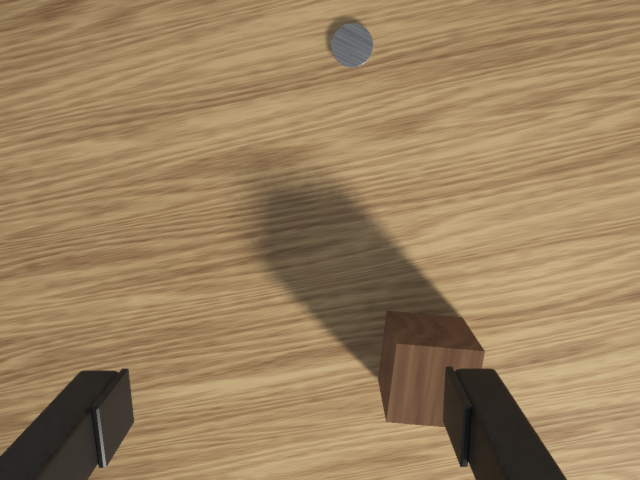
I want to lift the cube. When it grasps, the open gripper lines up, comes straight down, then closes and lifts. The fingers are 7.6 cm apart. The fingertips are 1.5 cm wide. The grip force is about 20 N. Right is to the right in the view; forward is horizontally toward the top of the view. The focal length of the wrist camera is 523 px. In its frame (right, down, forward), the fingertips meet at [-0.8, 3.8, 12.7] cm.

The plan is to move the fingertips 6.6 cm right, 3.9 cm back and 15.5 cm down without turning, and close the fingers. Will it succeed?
No.
